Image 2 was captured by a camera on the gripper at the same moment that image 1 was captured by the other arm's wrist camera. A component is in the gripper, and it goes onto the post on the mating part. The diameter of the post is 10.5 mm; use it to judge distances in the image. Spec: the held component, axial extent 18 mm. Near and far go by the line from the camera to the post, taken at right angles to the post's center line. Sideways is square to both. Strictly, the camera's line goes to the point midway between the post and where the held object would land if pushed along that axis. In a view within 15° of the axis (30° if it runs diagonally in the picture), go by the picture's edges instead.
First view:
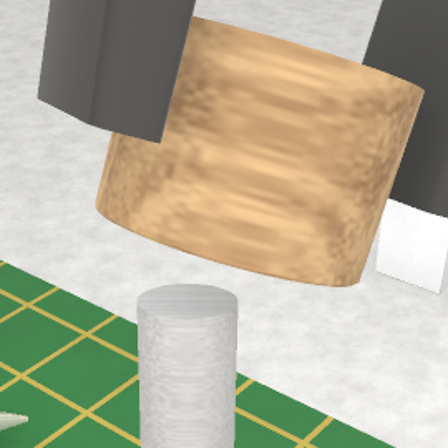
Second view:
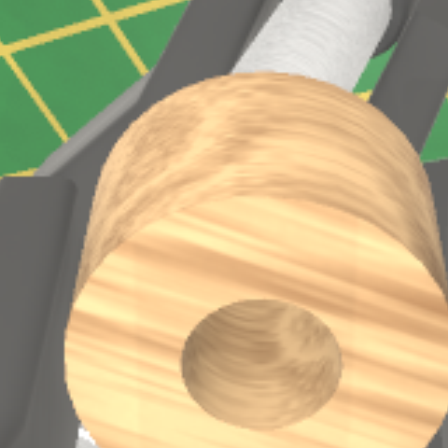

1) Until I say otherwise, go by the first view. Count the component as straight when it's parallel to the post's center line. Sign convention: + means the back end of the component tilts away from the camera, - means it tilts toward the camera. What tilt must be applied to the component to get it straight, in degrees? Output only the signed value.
-8.0
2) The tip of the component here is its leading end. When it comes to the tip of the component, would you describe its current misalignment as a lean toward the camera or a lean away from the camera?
Toward
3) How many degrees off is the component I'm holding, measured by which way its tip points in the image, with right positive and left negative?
-15.1°
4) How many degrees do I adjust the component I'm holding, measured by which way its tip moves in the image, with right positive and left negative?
15.1°
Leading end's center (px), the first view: (227, 242)
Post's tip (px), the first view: (187, 300)
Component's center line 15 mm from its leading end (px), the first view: (271, 89)
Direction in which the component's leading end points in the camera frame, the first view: [-0.26, 0.91, 0.32]
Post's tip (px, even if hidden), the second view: (241, 164)
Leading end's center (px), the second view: (263, 221)
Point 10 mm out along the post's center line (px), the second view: (201, 228)
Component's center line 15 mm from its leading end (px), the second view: (262, 335)
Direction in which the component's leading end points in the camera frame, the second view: [0.00, -0.42, 0.91]
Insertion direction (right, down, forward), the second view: [0.29, -0.42, 0.86]
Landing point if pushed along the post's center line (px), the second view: (285, 183)
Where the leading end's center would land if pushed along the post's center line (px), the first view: (226, 299)
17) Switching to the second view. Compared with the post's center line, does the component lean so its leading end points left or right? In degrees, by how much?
Left, 14.8°
